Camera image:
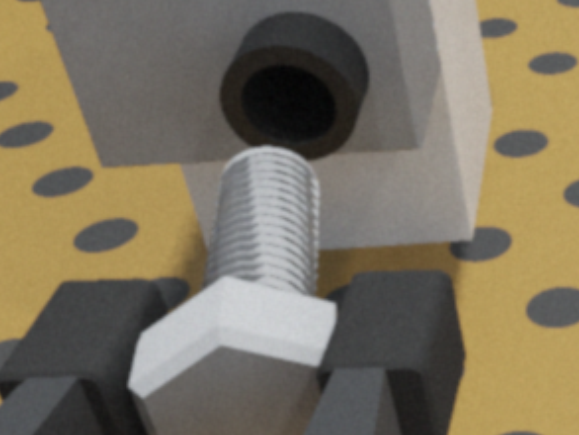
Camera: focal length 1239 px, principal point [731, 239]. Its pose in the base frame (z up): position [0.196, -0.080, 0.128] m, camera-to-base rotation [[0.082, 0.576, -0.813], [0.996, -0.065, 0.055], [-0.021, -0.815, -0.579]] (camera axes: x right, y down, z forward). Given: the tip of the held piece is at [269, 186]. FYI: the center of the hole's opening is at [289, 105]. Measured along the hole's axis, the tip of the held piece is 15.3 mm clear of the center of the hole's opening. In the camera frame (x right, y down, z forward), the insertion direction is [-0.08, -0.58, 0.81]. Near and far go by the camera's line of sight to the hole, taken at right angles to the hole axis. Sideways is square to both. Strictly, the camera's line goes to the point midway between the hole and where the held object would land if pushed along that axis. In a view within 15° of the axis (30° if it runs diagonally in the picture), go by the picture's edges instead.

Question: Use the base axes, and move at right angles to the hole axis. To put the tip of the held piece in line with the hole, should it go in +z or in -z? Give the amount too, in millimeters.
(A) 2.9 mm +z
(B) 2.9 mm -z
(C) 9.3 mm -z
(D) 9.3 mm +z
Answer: A
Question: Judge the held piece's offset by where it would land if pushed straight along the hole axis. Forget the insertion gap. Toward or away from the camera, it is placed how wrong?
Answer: Too far away from the camera
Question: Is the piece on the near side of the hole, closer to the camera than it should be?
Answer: No
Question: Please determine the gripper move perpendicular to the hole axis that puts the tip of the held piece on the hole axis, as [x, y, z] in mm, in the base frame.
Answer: [0.0, -0.1, 2.9]
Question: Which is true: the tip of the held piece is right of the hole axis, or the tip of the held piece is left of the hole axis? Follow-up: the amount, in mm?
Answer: 1.6 mm right
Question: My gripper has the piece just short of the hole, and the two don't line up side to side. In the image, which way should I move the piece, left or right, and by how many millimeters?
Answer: Left, 1.6 mm
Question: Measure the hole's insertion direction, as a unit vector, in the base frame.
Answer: [-1.00, 0.00, 0.00]
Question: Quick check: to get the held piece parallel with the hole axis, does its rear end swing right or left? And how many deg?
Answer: 8° left
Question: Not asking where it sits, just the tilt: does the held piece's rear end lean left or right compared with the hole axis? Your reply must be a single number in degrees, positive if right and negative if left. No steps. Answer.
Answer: 8
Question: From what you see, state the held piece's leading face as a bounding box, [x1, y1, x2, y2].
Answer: [220, 146, 318, 224]
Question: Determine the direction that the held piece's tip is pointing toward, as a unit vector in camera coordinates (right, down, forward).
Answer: [-0.24, -0.56, 0.79]
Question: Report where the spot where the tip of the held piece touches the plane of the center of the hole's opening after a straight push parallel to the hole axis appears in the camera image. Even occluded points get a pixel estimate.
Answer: [295, 124]
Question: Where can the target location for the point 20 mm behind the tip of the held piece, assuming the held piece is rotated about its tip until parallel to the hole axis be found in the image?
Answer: [230, 284]
